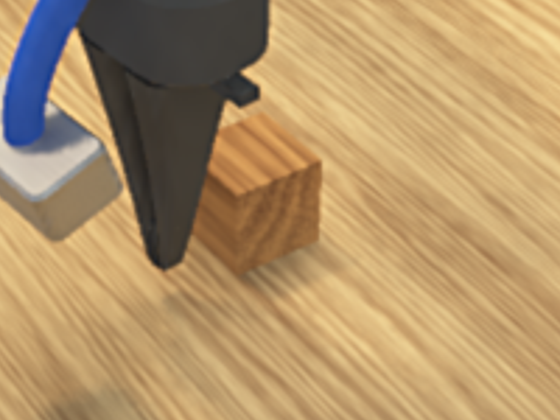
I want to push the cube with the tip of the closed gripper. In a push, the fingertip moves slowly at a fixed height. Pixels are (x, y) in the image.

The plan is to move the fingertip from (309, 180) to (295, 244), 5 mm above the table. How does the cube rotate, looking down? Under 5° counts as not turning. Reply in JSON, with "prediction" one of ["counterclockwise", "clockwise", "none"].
{"prediction": "clockwise"}
